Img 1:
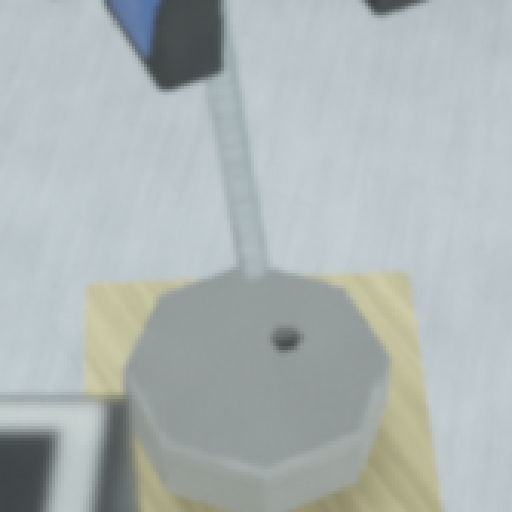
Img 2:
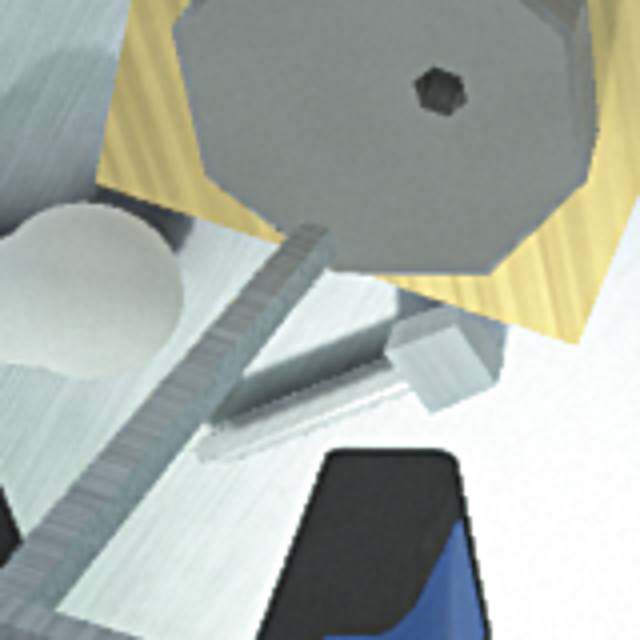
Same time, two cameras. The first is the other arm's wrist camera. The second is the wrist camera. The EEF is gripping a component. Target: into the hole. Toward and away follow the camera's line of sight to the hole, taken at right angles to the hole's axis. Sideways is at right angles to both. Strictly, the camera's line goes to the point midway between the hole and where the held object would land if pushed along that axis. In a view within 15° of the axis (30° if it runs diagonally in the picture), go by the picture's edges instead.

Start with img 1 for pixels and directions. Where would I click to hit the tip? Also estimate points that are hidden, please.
(254, 268)
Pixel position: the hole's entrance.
(286, 338)
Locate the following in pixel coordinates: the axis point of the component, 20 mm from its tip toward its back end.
(234, 155)
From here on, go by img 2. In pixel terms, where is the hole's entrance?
(440, 92)
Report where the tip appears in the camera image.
(313, 243)
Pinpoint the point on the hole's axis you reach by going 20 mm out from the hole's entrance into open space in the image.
(395, 202)
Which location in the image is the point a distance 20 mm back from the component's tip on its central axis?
(214, 362)
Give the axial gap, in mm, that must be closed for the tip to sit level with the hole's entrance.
21 mm
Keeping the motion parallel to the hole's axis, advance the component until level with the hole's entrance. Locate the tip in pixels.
(369, 122)
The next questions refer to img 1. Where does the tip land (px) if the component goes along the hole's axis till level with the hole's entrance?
(252, 370)
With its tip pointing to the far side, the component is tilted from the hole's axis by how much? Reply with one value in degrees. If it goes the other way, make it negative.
-3
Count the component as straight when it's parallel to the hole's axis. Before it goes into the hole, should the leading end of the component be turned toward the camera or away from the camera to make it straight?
away
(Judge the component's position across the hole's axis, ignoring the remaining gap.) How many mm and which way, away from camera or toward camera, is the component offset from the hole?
6 mm toward the camera.
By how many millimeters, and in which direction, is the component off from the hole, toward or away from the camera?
6 mm toward the camera
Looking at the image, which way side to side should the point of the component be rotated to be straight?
Left
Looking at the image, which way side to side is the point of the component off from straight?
Right
